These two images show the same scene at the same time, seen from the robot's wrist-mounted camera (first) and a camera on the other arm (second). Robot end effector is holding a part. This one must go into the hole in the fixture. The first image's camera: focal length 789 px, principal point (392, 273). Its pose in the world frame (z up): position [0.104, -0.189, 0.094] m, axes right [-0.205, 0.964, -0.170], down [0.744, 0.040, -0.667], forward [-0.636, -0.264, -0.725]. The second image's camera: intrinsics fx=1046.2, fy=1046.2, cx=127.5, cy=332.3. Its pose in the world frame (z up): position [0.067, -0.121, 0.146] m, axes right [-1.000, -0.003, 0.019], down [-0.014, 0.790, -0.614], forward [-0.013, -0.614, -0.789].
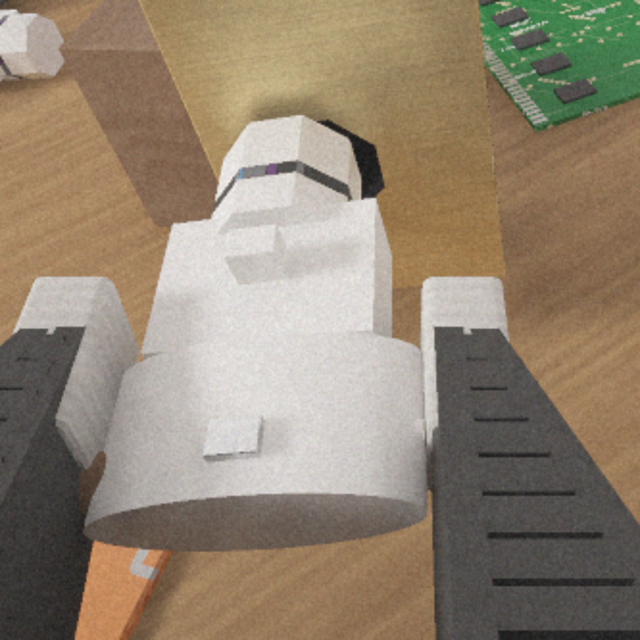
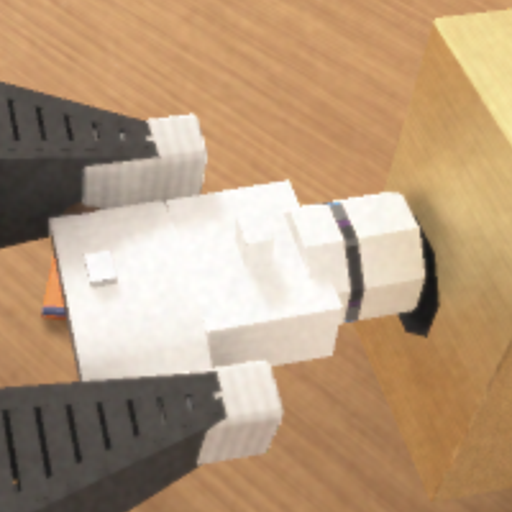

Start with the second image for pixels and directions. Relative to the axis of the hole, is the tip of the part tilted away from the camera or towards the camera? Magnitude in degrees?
towards, 3°
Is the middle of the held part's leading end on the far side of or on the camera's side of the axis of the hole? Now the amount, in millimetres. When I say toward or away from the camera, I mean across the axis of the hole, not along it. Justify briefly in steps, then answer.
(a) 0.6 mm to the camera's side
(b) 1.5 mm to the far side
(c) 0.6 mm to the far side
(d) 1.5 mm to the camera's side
The second image: tip at (400, 250), hole at (410, 275)
The first image: tip at (294, 165), hole at (316, 175)
Let g be the gap along the axis, d the offset away from the second image's camera, and s the offset downward in the second image
s ≈ -4.2 mm
In the second image it looks 0.9 mm out along the axis: 0.92 g + 0.4 d + 0.01 s = 0.9
In the first image it looks -1.1 mm out along the axis: 0.65 g + 0.71 d + 0.27 s = -1.1
Solving: g = 1.7 mm, d = -1.5 mm
Final answer: d
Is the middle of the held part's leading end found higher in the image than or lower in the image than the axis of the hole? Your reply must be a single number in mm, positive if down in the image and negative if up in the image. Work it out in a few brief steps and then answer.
Tip at (400, 250), hole at (410, 275)
Gap along the axis ≈ 1.7 mm
Pushed straight in, it lands at (410, 249)
Its miss has a component of 26.1 px up in the image
Scale that way ≈ 6.18 px/mm
Offset = 26.1 / 6.18 = 4.2 mm
Final answer: -4.2
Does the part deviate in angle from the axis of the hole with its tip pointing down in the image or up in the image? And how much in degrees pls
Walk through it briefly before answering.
Tip at (400, 250)
50 mm back along its center line: (94, 303)
If it were straight, that would be at (95, 295)
The difference has a component of 7.0 px down in the image
At about 6.44 px/mm, that's 7.0 / 6.44 = 1.1 mm
Its tail end leans asin(1.1 / 50) = 1° that way, so its tip points up in the image
Final answer: up, 1°
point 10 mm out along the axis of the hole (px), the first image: (312, 220)
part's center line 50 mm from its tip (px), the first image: (256, 483)
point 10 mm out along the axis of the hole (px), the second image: (351, 284)
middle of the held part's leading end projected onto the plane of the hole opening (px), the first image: (295, 158)
